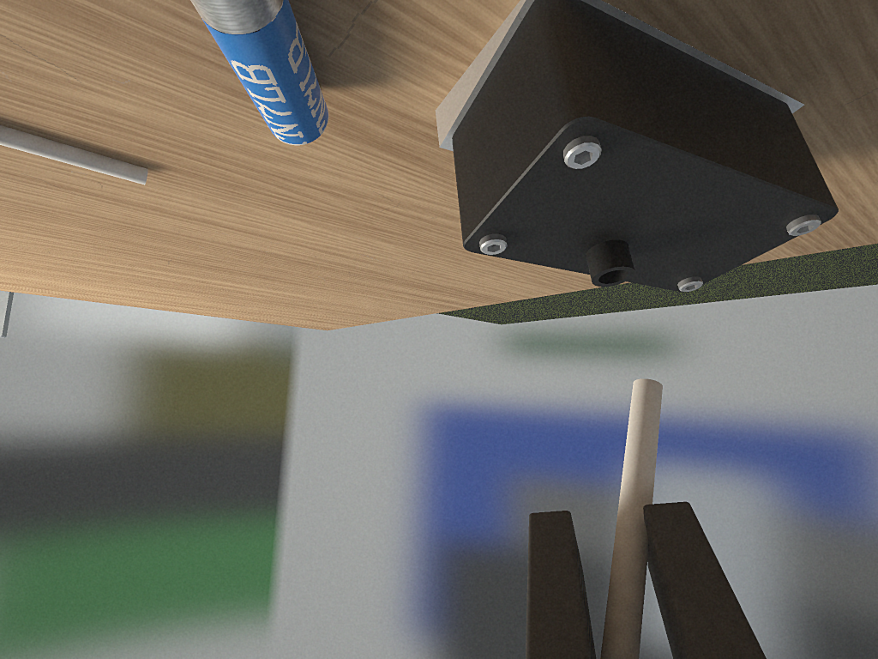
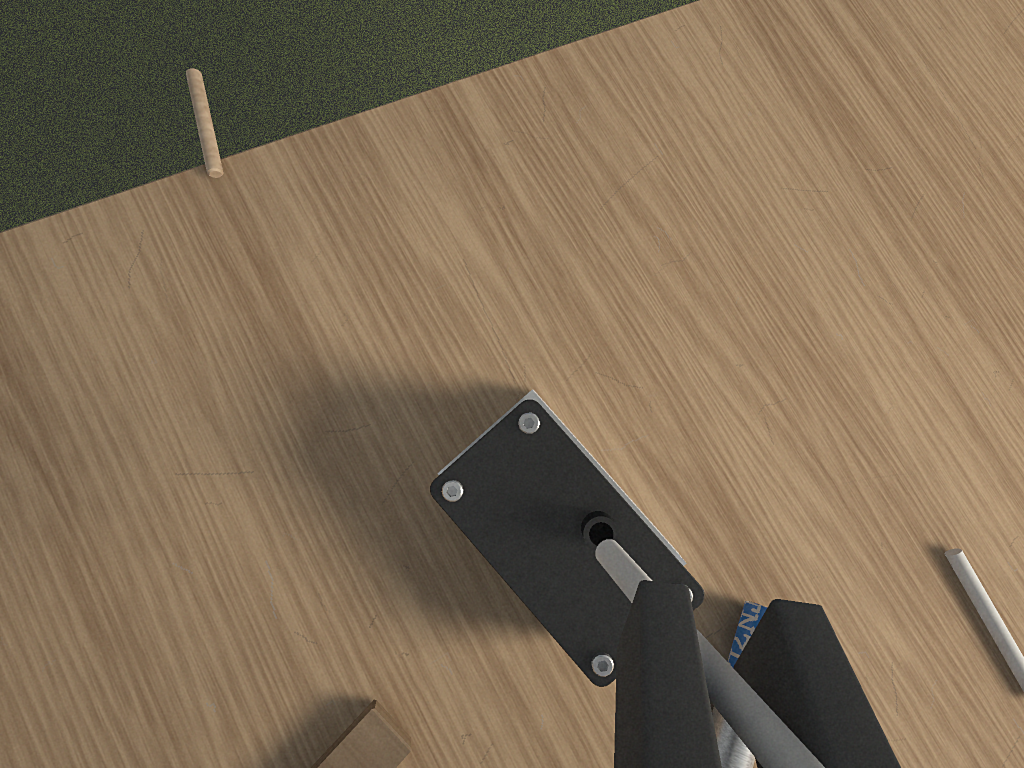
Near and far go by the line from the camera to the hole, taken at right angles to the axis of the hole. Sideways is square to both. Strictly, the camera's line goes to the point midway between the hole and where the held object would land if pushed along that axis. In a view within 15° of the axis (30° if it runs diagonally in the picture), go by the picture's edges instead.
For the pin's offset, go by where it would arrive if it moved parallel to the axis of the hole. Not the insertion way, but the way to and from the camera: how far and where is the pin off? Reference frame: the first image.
2 mm too far from the camera
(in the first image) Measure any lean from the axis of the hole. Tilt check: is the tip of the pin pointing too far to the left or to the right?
right
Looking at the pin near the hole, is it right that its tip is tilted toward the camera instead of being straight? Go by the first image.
No
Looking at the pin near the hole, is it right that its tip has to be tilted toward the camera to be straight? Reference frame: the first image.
Yes
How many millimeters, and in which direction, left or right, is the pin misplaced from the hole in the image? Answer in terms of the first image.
2 mm, right
